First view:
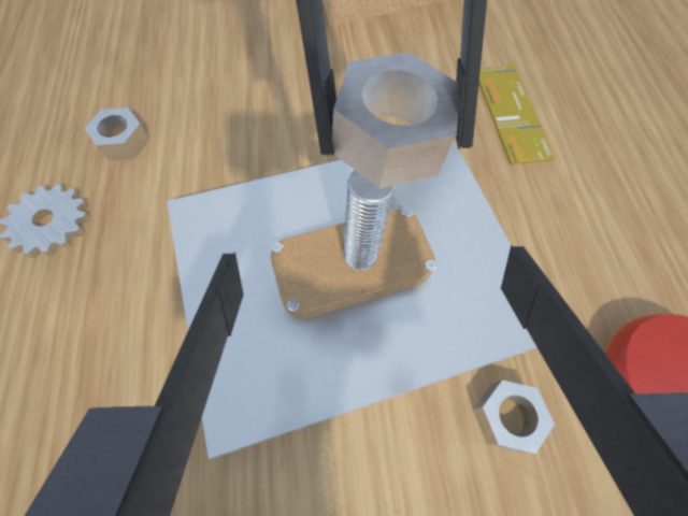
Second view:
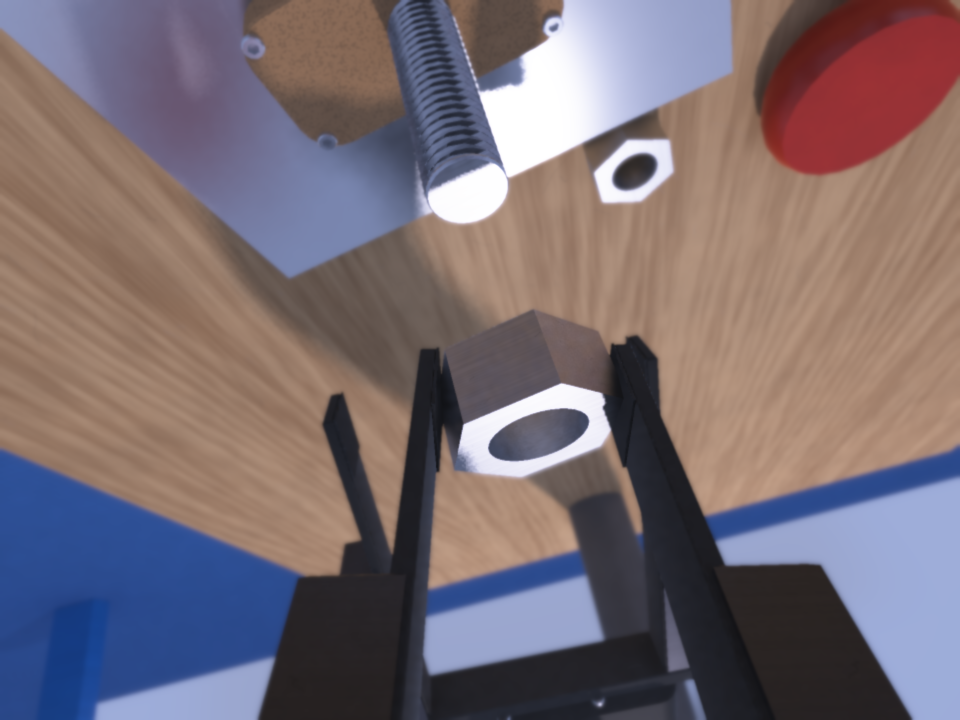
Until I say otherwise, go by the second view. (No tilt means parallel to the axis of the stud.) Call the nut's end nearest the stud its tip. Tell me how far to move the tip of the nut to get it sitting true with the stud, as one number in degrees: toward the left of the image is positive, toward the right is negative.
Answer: -2°
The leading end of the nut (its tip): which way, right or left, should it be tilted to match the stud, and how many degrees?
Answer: Right, 2°
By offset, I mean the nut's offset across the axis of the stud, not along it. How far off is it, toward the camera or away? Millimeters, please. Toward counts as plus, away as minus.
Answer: -13.2 mm
